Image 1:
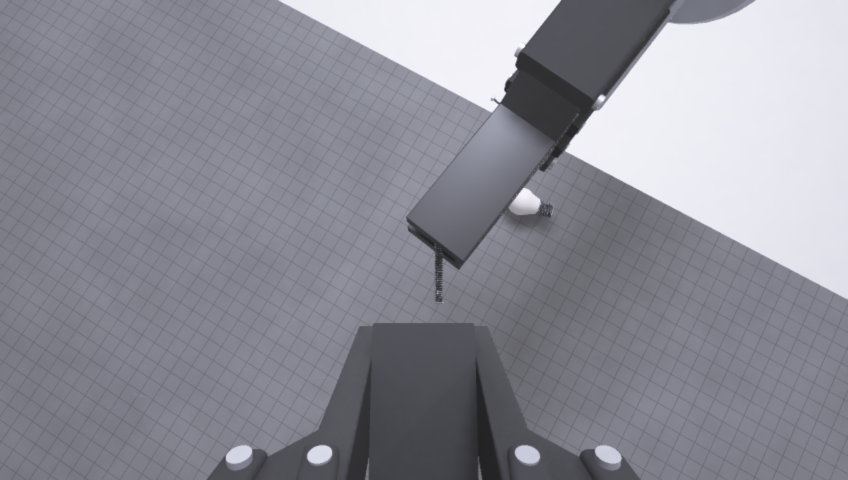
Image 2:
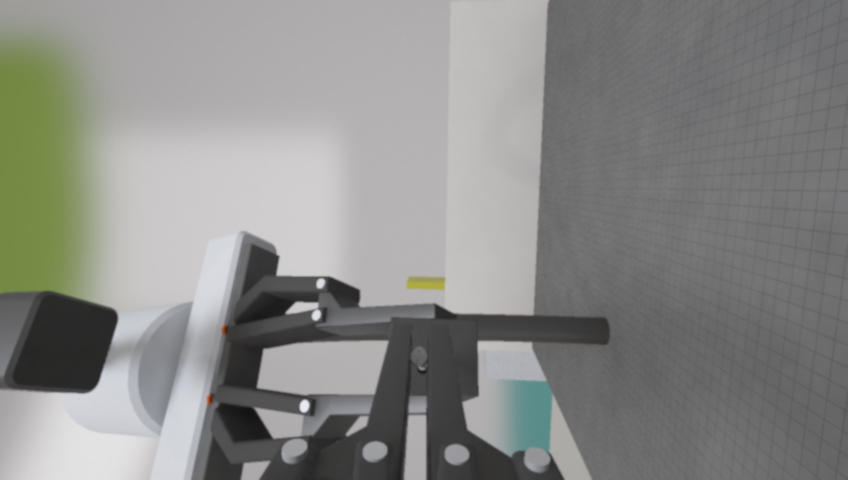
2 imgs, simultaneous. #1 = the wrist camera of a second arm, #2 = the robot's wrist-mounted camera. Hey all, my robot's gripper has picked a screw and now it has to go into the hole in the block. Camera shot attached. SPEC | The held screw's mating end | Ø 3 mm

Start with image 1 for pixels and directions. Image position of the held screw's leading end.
(438, 303)

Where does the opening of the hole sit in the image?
(439, 324)

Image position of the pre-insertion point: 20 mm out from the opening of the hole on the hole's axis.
(438, 261)

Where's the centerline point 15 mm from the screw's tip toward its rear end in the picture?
(438, 255)

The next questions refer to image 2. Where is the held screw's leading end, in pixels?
(423, 365)

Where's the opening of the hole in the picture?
(423, 367)

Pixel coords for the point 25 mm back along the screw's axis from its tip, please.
(419, 356)

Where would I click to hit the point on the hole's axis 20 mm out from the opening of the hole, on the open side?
(423, 361)

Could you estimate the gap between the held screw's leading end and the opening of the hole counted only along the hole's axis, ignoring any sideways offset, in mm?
6.5 mm

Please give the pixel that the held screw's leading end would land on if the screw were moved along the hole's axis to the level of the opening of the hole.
(422, 367)

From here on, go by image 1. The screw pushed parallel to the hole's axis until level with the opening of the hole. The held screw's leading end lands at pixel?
(439, 324)

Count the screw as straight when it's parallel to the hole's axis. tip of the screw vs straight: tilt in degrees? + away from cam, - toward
+3°

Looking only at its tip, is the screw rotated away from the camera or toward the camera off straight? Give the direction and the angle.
Away from the camera, 3°

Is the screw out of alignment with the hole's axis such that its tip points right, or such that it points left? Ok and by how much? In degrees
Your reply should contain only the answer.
0°

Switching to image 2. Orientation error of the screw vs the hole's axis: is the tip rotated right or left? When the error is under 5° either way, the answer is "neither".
neither

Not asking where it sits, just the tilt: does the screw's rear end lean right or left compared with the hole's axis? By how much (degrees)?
Left, 3°
